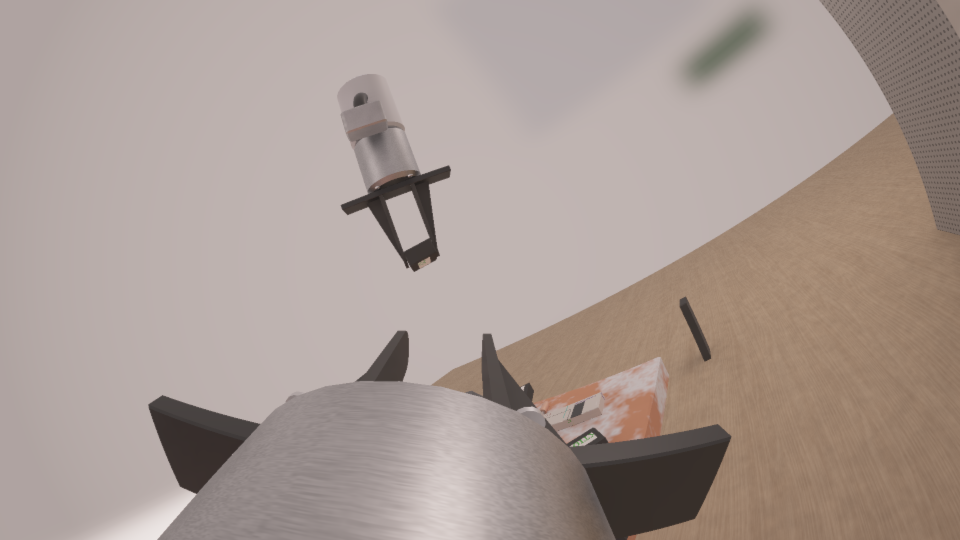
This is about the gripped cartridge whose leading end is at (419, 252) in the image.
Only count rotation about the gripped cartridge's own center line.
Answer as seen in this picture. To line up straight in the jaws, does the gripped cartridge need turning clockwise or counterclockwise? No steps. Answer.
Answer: clockwise
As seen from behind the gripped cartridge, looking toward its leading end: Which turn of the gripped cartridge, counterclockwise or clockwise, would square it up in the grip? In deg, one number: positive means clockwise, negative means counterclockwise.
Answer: -7.6
